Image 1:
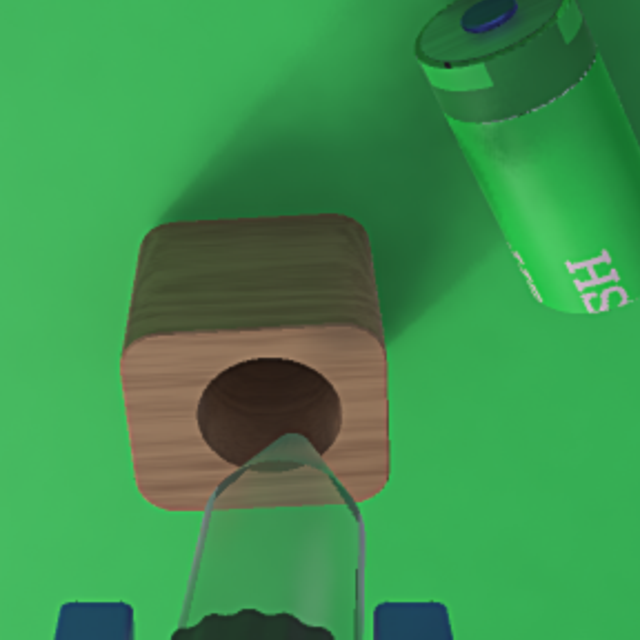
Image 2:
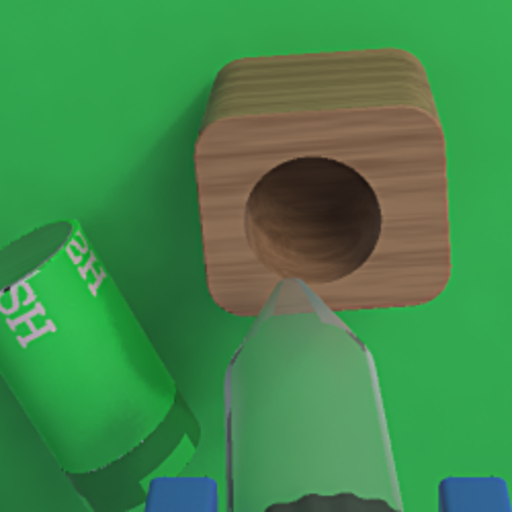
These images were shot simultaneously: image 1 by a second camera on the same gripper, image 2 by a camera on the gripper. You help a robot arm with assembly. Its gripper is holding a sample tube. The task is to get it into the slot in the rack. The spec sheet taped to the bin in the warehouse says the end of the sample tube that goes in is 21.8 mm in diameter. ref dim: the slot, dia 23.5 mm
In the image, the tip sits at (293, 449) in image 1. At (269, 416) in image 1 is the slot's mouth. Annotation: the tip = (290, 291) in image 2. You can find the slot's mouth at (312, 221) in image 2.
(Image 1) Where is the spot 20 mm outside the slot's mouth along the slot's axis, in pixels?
(270, 511)
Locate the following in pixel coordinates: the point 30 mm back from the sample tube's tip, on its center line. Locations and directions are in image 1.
(276, 586)
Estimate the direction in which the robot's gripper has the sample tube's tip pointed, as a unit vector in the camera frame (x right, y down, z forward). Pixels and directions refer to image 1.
[0.10, -0.23, 0.97]
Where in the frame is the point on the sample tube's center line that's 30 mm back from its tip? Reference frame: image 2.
(306, 439)
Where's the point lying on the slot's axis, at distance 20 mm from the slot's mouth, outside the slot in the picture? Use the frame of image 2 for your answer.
(311, 280)
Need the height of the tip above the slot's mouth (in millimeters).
13.4 mm
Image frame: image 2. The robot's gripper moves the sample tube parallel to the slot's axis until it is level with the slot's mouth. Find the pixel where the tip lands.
(292, 251)
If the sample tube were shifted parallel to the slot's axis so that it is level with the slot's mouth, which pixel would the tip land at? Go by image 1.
(291, 389)
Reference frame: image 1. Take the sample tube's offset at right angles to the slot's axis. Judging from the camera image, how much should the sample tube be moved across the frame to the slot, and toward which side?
3.5 mm toward the left
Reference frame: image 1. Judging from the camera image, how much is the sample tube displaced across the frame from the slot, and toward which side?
3.5 mm toward the right
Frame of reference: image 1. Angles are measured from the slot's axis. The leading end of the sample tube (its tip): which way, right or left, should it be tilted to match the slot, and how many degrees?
Left, 5°
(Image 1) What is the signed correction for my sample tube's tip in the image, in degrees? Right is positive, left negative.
-5°
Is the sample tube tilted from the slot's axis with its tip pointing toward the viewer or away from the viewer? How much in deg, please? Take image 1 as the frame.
away, 10°
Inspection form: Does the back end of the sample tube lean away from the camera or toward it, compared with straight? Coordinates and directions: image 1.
The back end leans 10° toward the camera.
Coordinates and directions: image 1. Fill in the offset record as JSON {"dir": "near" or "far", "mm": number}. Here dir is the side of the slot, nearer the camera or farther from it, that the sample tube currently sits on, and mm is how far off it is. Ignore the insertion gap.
{"dir": "near", "mm": 5.4}
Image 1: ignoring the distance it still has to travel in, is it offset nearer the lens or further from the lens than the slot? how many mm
nearer the lens, 5.4 mm
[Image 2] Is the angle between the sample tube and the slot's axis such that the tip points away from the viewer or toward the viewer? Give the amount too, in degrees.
toward, 10°
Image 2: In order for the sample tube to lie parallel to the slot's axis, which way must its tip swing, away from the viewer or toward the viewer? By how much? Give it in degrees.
away, 10°
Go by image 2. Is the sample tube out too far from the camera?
Yes
